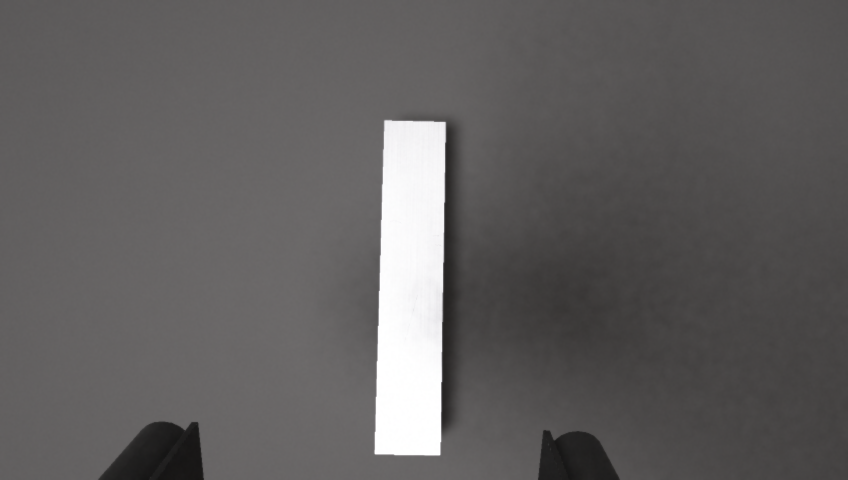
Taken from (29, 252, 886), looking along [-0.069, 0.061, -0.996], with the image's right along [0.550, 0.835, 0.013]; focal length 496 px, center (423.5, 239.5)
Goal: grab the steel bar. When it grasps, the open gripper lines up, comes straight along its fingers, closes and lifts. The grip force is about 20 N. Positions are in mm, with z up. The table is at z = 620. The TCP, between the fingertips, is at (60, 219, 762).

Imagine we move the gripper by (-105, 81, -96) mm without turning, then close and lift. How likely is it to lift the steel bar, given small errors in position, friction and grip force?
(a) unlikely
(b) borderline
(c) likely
a

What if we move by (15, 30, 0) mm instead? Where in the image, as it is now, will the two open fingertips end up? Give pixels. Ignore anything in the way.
(340, 445) and (672, 452)
